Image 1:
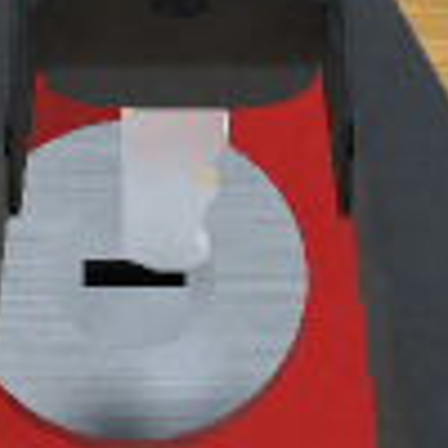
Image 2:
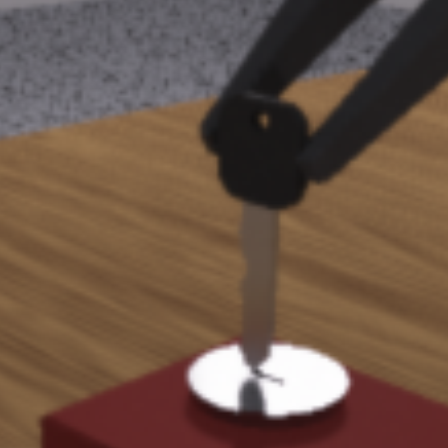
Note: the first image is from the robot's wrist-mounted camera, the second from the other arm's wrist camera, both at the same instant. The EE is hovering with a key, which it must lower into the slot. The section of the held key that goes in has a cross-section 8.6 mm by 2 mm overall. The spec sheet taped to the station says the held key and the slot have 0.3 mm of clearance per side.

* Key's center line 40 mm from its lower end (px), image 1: [178, 53]

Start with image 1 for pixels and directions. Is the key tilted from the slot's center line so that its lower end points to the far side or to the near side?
Far side

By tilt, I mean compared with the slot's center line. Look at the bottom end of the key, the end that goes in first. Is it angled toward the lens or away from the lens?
away
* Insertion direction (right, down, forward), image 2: [-0.03, 0.92, 0.38]
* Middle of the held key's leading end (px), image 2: [252, 367]
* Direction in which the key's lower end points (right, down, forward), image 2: [-0.04, 0.93, 0.35]
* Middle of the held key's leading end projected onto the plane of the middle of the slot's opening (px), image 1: [172, 265]
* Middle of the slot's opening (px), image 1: [134, 274]
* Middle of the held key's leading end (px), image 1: [172, 260]

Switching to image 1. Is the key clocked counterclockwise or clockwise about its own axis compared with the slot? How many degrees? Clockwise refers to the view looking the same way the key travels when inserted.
0 deg
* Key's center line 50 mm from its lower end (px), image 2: [264, 120]
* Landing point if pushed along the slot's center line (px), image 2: [252, 373]

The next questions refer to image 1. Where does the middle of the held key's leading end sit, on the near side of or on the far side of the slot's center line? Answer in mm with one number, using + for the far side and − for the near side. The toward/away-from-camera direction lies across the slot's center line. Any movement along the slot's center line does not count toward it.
0.7
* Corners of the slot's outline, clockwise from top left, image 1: [83, 260], [185, 260], [185, 287], [82, 288]
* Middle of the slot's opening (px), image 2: [268, 377]
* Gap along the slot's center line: 1.2 mm
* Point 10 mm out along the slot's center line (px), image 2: [270, 330]
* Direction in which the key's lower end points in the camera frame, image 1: [-0.01, 0.49, 0.87]

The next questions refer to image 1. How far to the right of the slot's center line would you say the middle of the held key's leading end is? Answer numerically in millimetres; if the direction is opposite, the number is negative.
3.5

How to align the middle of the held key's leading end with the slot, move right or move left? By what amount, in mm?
Left, 3.5 mm
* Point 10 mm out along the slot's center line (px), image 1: [131, 227]
